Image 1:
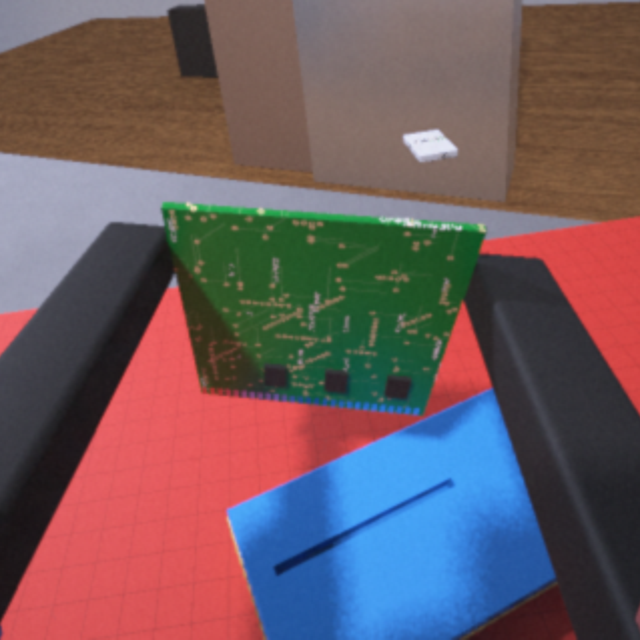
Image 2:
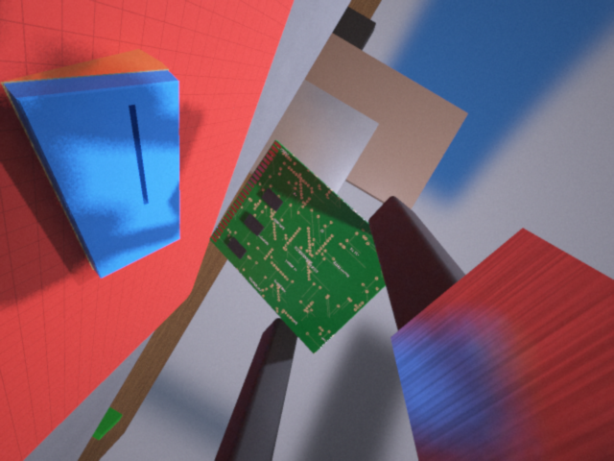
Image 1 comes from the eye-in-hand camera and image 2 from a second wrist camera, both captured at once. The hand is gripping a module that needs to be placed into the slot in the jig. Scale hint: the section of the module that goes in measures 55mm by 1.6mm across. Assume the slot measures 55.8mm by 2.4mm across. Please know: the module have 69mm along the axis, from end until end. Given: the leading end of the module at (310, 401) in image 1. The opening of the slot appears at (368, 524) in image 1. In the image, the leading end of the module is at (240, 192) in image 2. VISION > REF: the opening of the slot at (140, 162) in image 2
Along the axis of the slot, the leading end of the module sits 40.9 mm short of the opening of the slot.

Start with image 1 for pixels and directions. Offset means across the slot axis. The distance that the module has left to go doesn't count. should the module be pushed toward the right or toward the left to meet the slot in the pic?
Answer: toward the right
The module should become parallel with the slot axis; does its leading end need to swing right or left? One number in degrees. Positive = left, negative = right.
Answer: 0
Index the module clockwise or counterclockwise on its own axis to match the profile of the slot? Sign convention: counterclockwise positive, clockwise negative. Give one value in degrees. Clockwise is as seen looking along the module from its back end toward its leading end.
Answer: 29
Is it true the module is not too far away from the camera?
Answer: No
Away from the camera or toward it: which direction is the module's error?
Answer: Away from the camera.
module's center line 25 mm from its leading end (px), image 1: (313, 349)
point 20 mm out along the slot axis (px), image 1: (375, 499)
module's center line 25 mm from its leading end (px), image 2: (279, 232)
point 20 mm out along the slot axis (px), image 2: (167, 192)
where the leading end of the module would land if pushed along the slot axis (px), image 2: (183, 135)
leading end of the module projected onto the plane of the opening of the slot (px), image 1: (307, 465)
